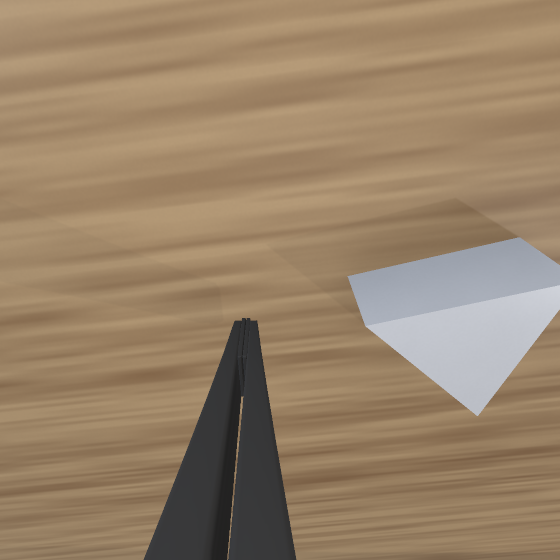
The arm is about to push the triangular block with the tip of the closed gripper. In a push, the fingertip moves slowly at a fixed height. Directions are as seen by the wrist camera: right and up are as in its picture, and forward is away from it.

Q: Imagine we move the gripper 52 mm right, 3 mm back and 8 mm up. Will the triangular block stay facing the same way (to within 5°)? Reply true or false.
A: false

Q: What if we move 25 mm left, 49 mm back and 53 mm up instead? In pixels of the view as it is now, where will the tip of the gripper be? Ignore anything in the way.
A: (92, 103)

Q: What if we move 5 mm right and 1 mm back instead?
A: (263, 337)

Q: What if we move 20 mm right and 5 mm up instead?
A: (309, 323)

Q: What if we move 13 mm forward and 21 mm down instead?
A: (250, 389)

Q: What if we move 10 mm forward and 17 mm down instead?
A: (250, 379)
